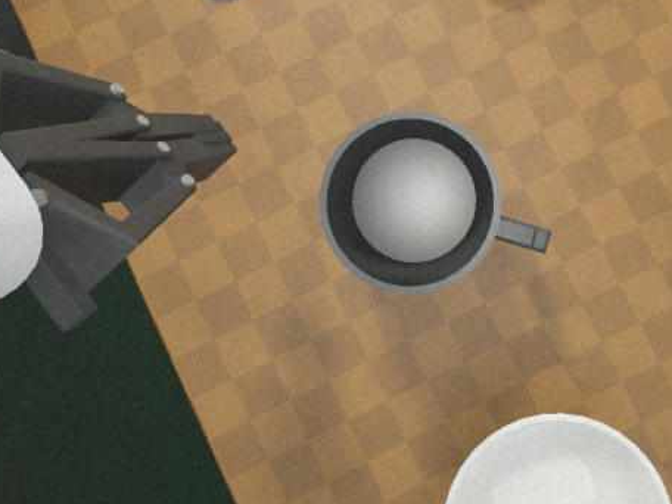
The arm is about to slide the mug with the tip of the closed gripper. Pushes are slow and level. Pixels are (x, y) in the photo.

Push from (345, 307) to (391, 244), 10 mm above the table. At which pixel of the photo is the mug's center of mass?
(423, 203)

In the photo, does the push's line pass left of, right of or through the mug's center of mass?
Through it

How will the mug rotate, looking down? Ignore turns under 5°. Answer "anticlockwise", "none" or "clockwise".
none
